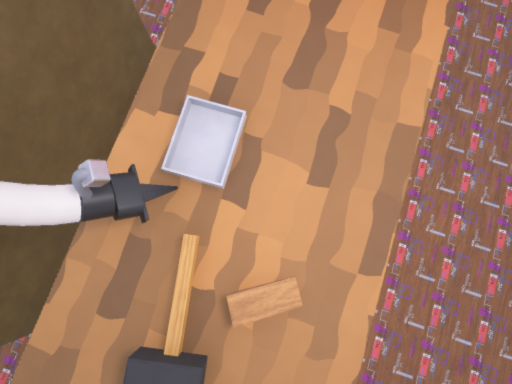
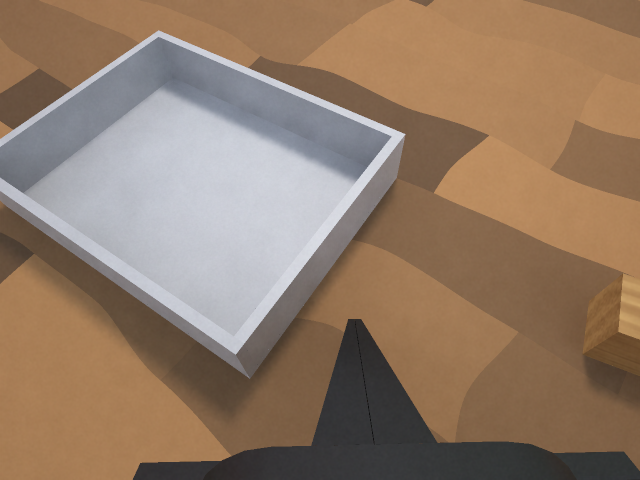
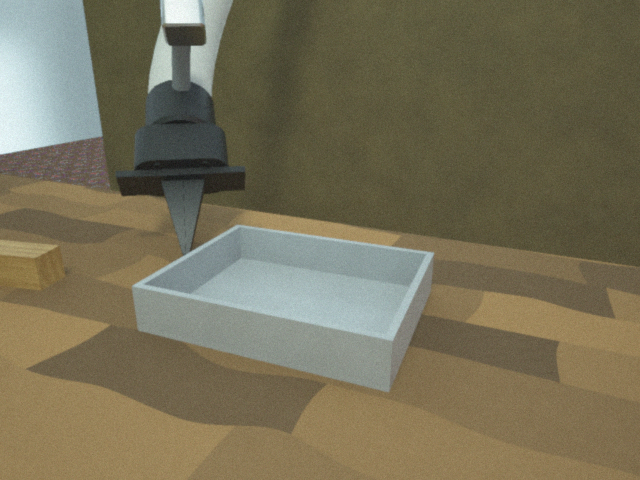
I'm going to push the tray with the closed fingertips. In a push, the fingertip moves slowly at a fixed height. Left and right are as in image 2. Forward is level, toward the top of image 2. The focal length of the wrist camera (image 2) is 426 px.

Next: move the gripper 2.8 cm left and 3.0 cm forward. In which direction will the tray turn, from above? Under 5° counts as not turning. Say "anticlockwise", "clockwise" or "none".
none

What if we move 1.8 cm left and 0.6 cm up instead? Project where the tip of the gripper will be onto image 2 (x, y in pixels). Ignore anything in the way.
(300, 317)
